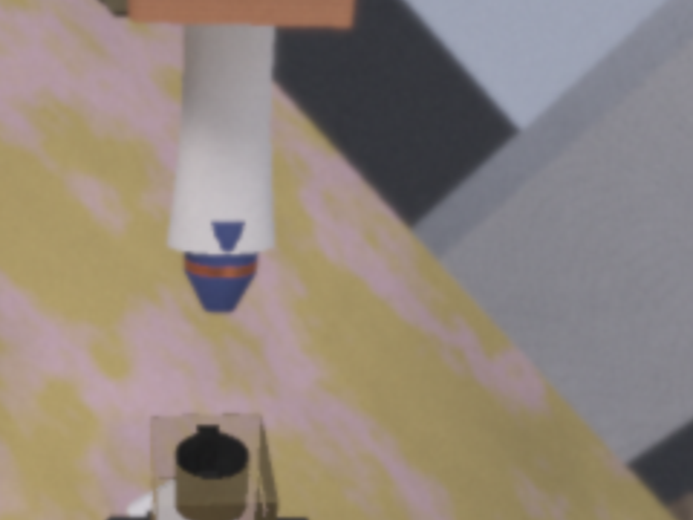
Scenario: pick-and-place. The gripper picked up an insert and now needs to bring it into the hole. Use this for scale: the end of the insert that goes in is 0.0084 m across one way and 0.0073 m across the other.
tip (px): [219, 309]
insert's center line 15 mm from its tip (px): [224, 154]
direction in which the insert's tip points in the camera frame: [-0.03, 0.88, 0.47]
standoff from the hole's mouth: 13.0 mm
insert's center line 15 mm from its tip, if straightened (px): [224, 169]
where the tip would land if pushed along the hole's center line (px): [215, 412]
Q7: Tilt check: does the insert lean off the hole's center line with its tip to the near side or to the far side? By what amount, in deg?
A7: near side, 16.0 degrees
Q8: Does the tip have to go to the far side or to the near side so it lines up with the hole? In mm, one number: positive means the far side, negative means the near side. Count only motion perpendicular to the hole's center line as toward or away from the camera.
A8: -7.0
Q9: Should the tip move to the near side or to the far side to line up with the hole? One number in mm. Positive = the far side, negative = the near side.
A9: -7.0
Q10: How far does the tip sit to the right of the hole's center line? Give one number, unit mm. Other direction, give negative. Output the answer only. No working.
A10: 0.2
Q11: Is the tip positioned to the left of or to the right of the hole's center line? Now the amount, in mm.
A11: right, 0.2 mm
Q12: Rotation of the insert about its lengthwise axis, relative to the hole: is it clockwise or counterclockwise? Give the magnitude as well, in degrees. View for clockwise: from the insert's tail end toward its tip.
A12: counterclockwise, 3.7 degrees
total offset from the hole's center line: 7.0 mm
